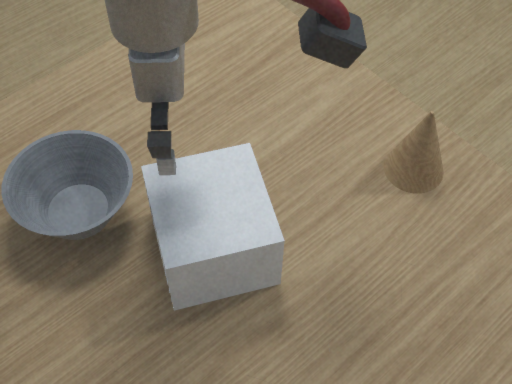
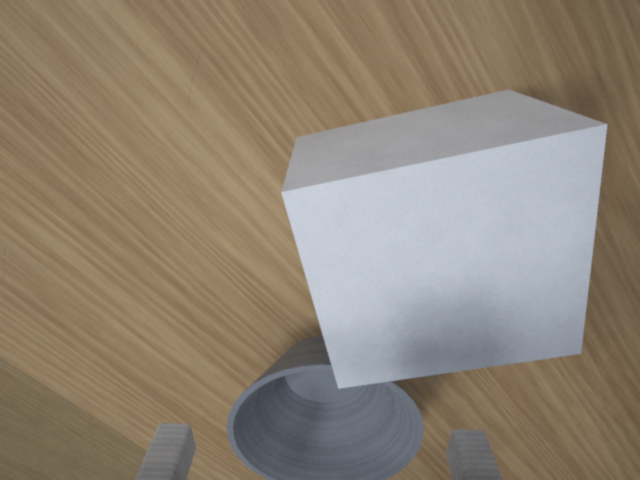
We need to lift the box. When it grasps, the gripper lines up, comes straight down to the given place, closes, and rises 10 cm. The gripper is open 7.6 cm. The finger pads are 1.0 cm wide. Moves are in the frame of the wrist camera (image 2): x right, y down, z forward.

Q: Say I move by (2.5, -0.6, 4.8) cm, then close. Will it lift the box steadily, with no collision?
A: No.

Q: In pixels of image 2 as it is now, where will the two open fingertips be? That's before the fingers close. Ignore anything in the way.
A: (290, 365) and (471, 369)

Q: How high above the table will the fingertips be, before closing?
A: 6.7 cm
